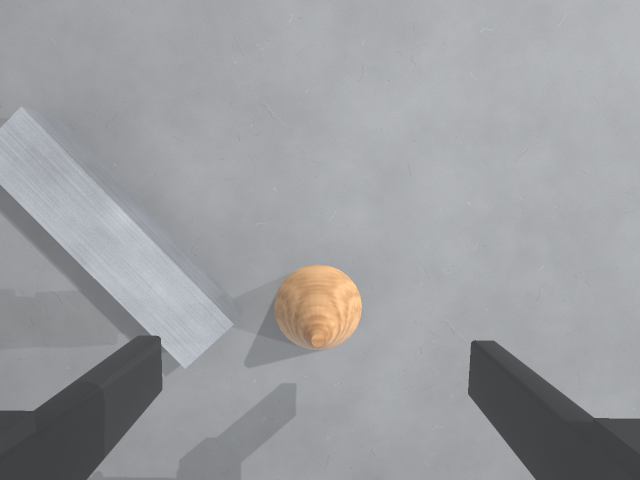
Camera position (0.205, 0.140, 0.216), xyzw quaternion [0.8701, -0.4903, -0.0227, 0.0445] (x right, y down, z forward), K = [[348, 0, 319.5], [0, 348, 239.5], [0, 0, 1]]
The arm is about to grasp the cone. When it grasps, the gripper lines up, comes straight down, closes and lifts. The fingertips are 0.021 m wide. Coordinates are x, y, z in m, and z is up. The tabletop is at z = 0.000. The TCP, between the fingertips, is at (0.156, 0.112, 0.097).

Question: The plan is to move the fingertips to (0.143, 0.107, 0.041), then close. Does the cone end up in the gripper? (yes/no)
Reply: yes

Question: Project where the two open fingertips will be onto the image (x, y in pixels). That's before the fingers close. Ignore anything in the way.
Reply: (205, 339) and (415, 342)

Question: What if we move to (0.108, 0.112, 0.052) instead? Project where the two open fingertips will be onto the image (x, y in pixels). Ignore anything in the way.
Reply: (155, 403) and (375, 406)

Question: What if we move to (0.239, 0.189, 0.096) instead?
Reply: (75, 34) and (410, 41)

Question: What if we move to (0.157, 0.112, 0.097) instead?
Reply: (163, 361) and (470, 365)

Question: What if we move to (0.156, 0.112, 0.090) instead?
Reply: (171, 354) and (460, 358)
